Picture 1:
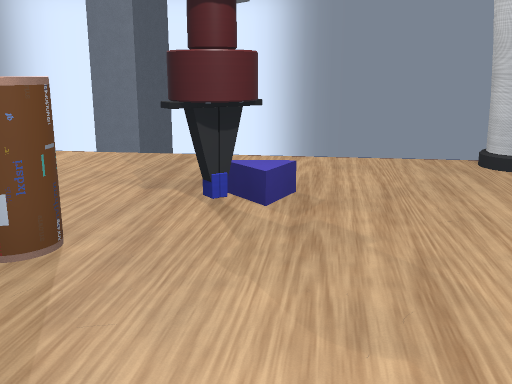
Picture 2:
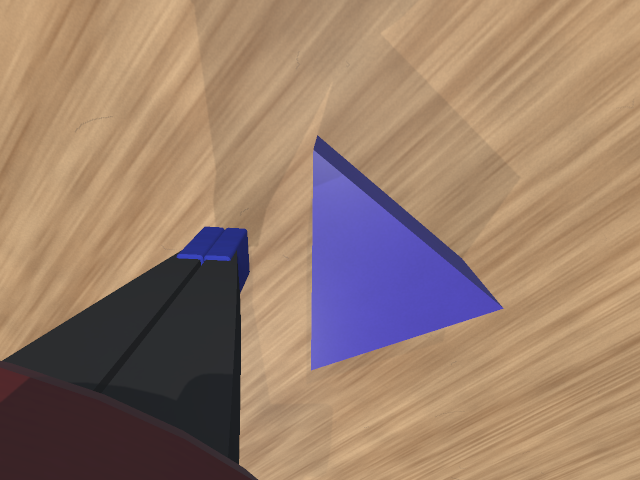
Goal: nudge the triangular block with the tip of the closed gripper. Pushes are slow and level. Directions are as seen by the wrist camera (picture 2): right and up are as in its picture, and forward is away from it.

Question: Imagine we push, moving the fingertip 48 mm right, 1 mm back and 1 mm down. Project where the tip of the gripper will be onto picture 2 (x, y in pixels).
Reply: [346, 253]

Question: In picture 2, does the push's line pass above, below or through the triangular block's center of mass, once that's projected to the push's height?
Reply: Through it

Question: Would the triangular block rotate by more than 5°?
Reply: No

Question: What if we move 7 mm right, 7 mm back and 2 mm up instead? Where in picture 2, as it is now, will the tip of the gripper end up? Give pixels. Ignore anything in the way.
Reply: [239, 246]

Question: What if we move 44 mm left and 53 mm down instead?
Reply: [117, 382]
